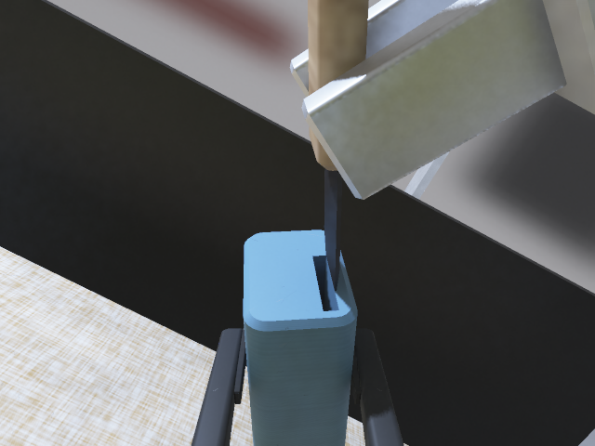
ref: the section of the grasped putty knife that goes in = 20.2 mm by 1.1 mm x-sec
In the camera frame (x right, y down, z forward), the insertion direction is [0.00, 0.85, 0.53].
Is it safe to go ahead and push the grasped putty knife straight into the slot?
No. Shift the grasped putty knife 1.5 mm left and 4.1 mm towards the camera. Then guide it straight in.
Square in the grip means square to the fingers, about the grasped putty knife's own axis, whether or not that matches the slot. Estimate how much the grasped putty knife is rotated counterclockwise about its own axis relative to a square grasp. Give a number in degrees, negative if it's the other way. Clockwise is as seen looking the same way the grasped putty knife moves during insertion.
0.0
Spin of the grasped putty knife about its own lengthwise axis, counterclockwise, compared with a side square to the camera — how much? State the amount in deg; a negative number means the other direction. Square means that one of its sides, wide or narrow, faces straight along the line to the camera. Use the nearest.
9.1
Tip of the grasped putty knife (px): (330, 271)
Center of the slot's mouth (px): (324, 281)
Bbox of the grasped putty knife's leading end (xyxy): [325, 254, 336, 290]
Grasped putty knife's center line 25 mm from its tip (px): (332, 190)
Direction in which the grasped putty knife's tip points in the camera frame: [0.02, 0.85, 0.53]
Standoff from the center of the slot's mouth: 0.2 mm
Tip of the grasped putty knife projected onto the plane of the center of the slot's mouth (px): (330, 272)
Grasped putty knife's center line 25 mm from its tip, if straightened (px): (335, 191)
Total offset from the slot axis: 4.3 mm
